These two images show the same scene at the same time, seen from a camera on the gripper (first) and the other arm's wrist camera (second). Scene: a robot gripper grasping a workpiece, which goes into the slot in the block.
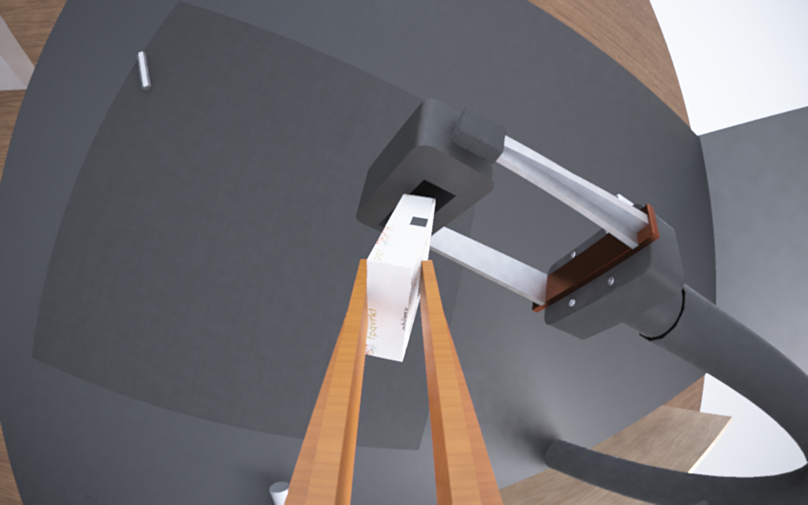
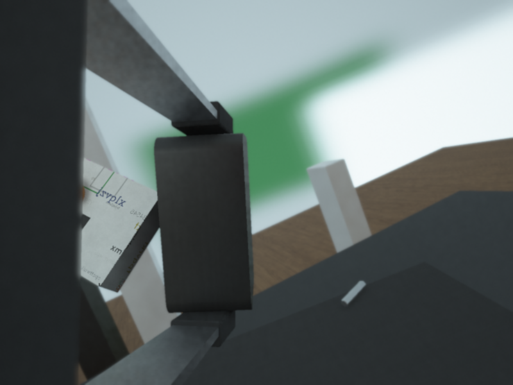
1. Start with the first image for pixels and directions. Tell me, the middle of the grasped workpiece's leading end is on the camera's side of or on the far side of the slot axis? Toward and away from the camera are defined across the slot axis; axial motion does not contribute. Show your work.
The first image: leading end at (415, 238), slot at (414, 211)
The second image: leading end at (139, 243), slot at (174, 236)
Let g be the gap along the axis, d the offset away from the first image's camera, and s the offset to the right in the first image
s ≈ 2.4 mm
In the first image it looks 13.3 mm out along the axis: 0.8 g + 0.6 d = 13.3
In the second image it looks 2.1 mm across the axis (down is positive): 0.97 d - 0.24 s = 2.1
Solving: g = 14.6 mm, d = 2.8 mm
Answer: Far side

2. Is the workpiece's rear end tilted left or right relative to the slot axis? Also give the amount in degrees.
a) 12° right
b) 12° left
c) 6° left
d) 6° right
c

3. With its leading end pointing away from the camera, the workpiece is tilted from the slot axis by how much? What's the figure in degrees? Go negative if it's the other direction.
29

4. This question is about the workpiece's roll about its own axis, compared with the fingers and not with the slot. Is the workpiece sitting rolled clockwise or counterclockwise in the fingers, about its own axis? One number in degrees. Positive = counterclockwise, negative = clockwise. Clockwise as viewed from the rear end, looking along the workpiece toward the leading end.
-3

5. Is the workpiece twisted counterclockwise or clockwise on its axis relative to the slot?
Counterclockwise

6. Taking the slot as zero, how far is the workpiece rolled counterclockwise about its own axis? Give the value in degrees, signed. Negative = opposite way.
30

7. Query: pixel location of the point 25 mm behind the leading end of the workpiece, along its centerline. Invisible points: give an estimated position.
(405, 263)

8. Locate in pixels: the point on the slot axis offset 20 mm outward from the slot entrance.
(409, 243)

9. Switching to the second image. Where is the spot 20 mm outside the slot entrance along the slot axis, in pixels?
(130, 238)

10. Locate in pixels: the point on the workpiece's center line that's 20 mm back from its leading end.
(105, 225)

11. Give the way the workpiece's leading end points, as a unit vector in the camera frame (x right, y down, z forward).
[0.88, 0.37, -0.29]

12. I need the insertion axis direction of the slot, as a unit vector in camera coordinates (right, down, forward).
[1.00, -0.05, -0.02]

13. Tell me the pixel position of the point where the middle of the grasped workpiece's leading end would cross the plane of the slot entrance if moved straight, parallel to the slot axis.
(172, 241)

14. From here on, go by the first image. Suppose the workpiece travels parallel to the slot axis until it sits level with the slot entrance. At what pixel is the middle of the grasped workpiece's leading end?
(418, 215)

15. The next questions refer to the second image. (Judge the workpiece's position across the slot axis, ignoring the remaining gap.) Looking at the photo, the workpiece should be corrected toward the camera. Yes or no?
No
